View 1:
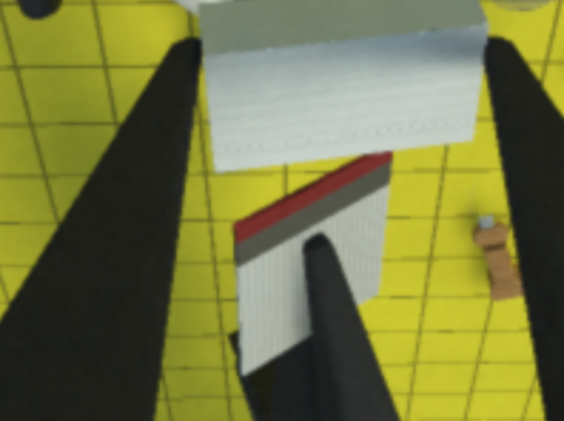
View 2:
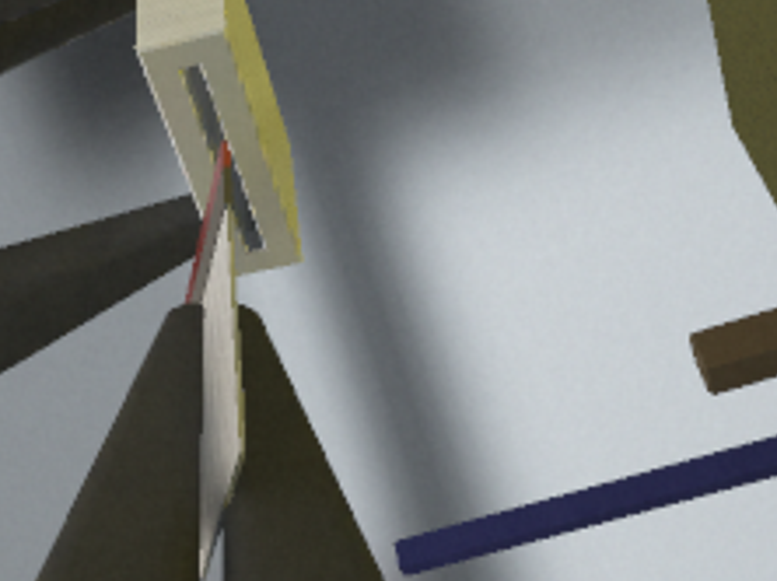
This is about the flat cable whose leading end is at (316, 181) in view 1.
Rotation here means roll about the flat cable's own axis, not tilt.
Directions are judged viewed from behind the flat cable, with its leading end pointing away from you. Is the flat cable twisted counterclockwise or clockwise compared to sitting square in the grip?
Clockwise
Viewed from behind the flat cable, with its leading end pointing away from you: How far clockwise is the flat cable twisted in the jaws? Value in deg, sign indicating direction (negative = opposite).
8.3
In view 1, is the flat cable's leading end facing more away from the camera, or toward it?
Toward
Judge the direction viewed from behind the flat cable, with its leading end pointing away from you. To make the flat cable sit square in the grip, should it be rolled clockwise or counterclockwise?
Counterclockwise
